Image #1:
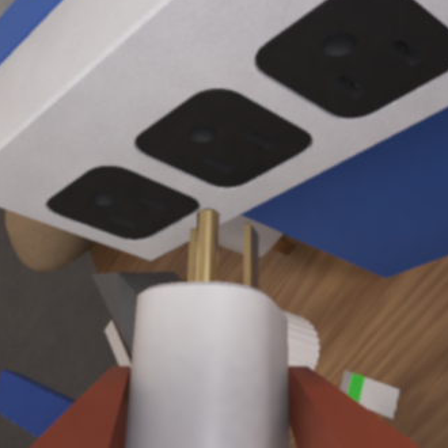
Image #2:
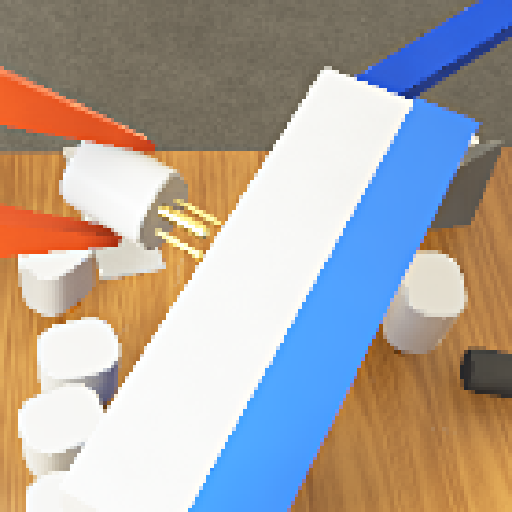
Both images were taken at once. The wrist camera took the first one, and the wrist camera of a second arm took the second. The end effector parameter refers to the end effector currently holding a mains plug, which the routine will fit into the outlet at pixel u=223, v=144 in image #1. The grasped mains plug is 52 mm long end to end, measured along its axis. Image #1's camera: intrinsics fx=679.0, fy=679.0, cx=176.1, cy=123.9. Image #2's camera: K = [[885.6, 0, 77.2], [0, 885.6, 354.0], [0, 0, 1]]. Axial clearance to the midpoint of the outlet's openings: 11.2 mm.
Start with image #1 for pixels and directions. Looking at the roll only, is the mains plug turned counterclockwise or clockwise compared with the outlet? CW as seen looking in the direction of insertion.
clockwise
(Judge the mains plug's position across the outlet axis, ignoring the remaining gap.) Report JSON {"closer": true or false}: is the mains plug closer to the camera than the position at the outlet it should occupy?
{"closer": false}
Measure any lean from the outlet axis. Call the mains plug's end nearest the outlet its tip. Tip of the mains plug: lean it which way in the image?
Left
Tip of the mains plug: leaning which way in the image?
Right
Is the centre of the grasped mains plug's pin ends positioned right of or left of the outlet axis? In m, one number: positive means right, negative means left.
-0.0019
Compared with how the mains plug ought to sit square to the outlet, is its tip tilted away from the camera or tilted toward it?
Toward it
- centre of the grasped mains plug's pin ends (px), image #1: [217, 221]
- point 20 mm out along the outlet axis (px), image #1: [226, 228]
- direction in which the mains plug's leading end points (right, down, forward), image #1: [0.06, -0.87, 0.49]
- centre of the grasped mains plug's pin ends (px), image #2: [209, 239]
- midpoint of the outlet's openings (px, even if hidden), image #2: [228, 262]
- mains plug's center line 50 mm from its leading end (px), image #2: [91, 173]
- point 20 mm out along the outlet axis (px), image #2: [173, 236]
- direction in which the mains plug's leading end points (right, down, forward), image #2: [0.79, 0.51, -0.33]
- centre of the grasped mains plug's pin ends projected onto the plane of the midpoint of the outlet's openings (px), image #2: [239, 252]
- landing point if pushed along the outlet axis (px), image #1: [215, 178]
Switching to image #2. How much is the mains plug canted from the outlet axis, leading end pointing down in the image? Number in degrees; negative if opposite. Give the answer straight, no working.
5
